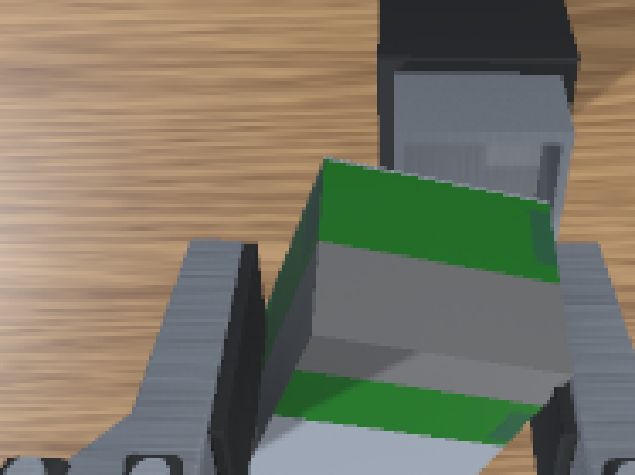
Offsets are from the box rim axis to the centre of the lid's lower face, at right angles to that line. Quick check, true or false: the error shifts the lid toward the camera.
True

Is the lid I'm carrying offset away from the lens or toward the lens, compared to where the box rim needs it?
It's offset toward the lens.

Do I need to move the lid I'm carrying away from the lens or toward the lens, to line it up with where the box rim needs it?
I need to move it away from the lens.

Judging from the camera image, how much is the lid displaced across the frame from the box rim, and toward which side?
15.4 mm toward the left

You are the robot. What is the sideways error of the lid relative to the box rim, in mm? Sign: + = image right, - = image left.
-15.4 mm

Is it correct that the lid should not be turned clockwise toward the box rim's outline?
Yes

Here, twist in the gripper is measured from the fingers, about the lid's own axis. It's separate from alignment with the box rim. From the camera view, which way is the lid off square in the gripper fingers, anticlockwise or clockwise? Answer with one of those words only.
clockwise

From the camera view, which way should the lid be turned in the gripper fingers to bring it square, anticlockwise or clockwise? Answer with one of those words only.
anticlockwise

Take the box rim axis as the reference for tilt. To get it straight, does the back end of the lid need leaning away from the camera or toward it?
Toward the camera

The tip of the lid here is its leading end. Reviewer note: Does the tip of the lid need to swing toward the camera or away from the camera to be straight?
The tip needs to swing 9.3° away from the camera.
